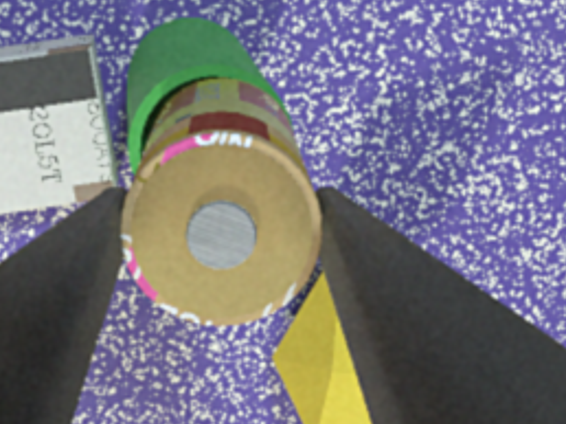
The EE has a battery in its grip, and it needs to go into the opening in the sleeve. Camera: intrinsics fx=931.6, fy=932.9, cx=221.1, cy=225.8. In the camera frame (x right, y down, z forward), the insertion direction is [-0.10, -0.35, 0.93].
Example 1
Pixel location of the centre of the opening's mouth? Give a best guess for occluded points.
[212, 147]

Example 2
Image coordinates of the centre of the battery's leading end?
[222, 150]

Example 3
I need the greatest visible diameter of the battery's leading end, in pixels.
144

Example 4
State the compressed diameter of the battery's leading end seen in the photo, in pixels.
141

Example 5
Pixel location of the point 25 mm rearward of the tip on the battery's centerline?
[222, 185]

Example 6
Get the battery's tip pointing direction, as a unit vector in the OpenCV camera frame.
[0.00, -0.29, 0.96]

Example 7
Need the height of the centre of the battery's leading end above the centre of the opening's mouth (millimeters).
3.0

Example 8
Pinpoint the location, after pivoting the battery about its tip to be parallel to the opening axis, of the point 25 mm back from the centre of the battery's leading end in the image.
[238, 194]

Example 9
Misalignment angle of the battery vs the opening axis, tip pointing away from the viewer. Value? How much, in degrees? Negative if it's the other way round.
5.1

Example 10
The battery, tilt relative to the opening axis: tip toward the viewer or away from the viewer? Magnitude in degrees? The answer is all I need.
5.1 deg away

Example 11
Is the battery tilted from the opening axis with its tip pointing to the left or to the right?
right

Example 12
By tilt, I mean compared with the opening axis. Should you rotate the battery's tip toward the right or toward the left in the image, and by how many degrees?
Toward the left, 4.5°

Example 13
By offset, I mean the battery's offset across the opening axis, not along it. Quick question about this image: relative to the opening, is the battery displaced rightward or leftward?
It's displaced rightward.

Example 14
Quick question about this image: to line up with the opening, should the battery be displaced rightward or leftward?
It should be displaced leftward.

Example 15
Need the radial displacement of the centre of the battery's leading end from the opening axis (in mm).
1.7
